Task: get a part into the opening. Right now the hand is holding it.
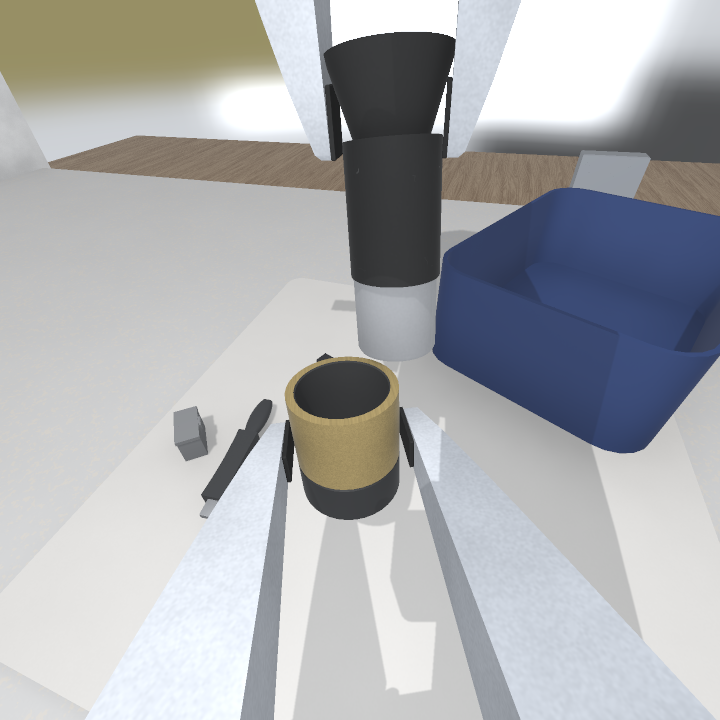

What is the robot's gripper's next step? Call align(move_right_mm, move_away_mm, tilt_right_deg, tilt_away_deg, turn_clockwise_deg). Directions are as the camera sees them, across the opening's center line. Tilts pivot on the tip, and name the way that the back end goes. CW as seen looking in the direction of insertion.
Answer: align(-17.0, -17.8, 0, -5, 0)

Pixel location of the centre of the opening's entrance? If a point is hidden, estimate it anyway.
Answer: (341, 386)

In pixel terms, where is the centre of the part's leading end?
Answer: (396, 345)

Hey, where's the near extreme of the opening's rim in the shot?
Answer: (340, 417)

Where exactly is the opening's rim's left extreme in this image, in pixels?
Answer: (295, 389)

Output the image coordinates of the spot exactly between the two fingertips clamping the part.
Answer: (389, 156)

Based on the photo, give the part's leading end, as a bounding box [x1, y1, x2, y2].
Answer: [360, 331, 432, 361]

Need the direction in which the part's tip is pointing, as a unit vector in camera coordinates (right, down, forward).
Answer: [0.06, 0.89, 0.46]

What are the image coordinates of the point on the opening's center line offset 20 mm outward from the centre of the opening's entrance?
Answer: (335, 323)

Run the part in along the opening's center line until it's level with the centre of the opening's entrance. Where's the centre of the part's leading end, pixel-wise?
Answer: (396, 351)
